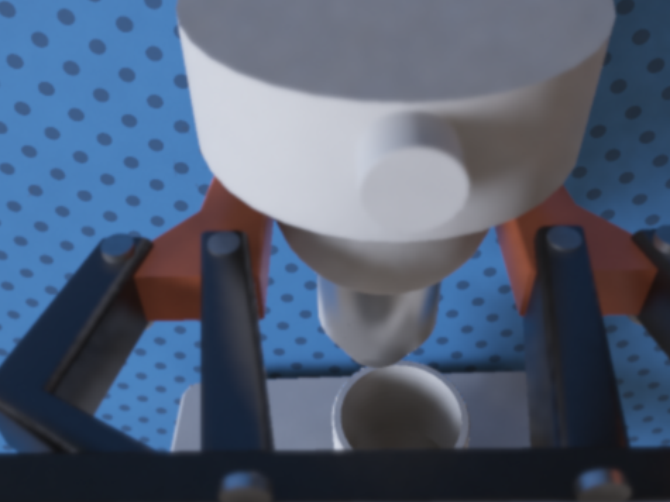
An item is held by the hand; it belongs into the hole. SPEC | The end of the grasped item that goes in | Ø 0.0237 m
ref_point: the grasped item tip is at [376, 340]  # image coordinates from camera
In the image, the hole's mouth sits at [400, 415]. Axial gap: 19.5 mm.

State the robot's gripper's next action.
Tilt the item's back end 2 deg left, pivoting on its tip. Shift the item 5.1 mm right and 4.5 mm towards the camera. Then push it straight in.
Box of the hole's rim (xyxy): [340, 365, 461, 472]
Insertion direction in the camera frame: [0.06, 0.80, 0.60]
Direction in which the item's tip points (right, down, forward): [0.02, 0.78, 0.63]
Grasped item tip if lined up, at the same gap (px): [401, 359]
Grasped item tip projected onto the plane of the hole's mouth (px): [377, 396]
